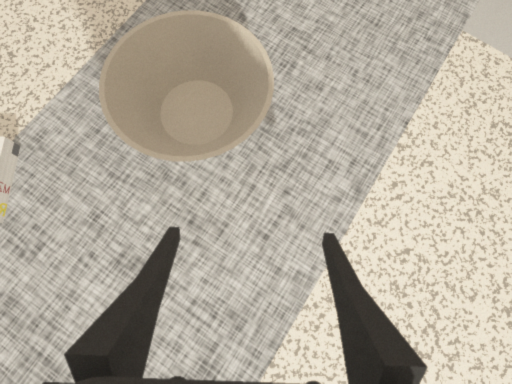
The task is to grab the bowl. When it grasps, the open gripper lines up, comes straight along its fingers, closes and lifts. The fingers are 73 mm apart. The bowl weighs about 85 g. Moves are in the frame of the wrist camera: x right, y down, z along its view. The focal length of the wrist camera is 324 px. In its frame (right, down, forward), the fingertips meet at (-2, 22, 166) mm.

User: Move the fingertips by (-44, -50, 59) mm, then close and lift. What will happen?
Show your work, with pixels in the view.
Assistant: Open fingertips: (136, 148) and (242, 153)
Their height above the table: 19 mm
Way in: clear.
The fingers overlap it by 27 mm from their tips.
They only catch its edge, so the first finger pushes it aside.
Answer: A finger catches its edge, and pushes it aside.
